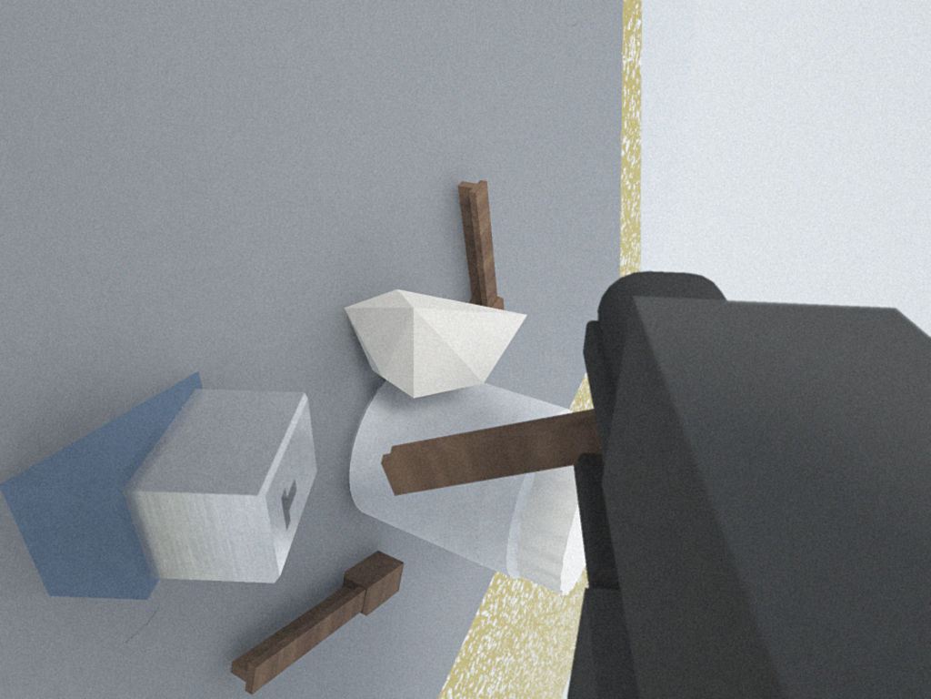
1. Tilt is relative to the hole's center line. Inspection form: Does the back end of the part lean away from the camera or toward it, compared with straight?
The back end leans 12° toward the camera.

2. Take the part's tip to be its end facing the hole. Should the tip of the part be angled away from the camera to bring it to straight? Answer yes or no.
no

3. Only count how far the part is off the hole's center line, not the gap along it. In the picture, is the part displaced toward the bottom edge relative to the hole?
No

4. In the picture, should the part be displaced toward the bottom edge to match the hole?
Yes

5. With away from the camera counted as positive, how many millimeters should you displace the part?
1.6 mm

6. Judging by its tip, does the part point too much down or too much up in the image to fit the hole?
down

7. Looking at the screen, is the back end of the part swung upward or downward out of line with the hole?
upward
